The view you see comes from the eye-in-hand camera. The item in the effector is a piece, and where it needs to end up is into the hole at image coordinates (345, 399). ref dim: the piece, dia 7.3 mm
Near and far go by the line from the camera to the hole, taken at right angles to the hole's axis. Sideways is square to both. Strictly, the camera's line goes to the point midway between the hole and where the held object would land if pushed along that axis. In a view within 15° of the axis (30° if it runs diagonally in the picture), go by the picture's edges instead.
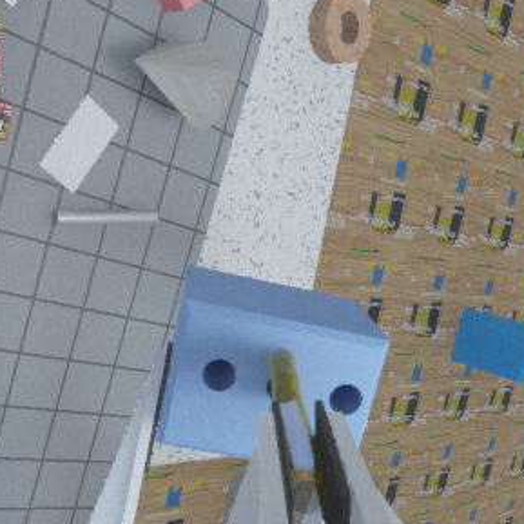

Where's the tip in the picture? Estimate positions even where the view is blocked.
(281, 360)

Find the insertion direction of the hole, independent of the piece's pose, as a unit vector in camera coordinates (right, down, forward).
[-0.06, -0.31, 0.95]

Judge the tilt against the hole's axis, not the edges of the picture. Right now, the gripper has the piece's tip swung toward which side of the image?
Right

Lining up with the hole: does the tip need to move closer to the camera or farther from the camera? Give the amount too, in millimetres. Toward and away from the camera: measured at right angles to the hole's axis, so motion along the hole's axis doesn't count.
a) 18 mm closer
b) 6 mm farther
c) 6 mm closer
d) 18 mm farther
d

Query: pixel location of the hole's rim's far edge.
(351, 413)

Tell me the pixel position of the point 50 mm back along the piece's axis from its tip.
(295, 433)

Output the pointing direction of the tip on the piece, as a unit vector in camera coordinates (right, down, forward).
[-0.02, -0.31, 0.95]

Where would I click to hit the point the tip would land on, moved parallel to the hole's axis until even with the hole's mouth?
(281, 360)
